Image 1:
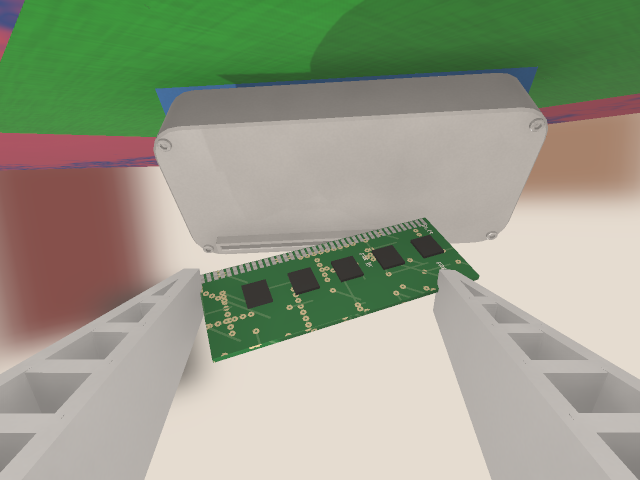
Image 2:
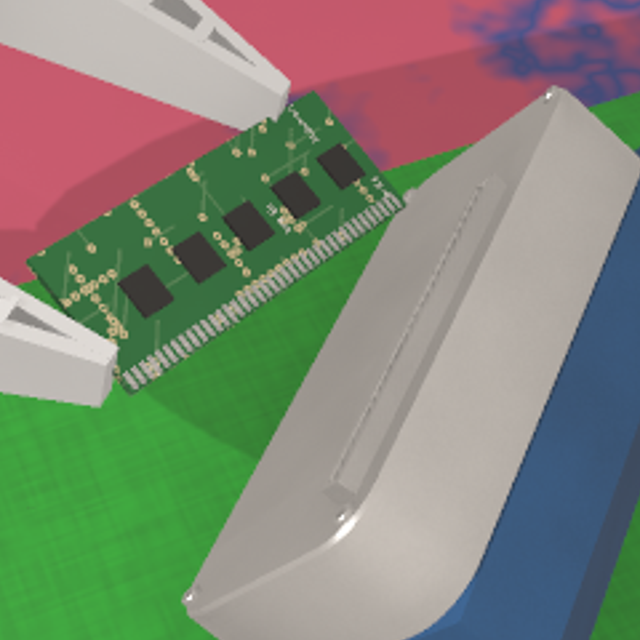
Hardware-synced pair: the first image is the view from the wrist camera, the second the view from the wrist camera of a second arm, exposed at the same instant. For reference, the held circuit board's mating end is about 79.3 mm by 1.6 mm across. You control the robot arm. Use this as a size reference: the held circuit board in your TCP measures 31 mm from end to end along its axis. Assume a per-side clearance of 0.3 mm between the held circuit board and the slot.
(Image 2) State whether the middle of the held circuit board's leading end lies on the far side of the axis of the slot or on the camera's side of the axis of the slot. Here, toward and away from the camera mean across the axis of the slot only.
Far side
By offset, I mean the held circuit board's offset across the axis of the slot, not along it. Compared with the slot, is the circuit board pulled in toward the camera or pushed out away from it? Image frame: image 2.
Pushed out
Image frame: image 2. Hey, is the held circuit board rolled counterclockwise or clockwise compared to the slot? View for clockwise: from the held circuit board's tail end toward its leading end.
Clockwise
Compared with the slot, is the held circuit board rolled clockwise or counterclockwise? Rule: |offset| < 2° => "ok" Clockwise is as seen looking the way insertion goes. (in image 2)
Clockwise
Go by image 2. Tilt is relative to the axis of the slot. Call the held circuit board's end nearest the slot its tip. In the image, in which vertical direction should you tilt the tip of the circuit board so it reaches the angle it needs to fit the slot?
Up
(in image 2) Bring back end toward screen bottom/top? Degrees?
Toward screen bottom, 10.6°
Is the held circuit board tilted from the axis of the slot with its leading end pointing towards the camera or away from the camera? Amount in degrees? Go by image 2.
18.0° towards
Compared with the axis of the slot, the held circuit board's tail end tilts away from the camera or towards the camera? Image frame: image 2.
Away
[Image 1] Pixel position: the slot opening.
[320, 243]
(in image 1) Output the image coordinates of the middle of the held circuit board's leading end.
[319, 245]
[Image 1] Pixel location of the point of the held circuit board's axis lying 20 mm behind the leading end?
[343, 287]
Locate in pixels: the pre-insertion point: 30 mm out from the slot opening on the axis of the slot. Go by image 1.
[321, 307]
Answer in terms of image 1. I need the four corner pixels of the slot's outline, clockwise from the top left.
[224, 246], [416, 237], [416, 240], [225, 250]
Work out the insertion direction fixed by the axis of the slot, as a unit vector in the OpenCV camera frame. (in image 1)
[-0.02, -0.76, 0.65]
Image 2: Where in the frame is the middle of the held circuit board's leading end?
[279, 294]
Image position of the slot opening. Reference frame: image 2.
[413, 319]
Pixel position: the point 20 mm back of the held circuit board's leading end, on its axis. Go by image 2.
[214, 213]
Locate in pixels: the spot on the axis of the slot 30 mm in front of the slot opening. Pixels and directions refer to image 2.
[293, 216]
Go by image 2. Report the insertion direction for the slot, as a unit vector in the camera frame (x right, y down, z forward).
[0.74, 0.64, 0.21]
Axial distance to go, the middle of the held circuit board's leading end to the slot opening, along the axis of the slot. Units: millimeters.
19.2 mm
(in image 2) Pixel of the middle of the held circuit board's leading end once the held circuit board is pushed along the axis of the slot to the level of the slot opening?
[352, 356]
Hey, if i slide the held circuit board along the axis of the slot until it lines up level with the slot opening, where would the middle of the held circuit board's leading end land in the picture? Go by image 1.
[319, 205]
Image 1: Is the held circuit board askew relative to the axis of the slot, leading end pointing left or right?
Left
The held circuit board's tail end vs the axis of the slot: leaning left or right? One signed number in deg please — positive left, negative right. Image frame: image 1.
-19.4
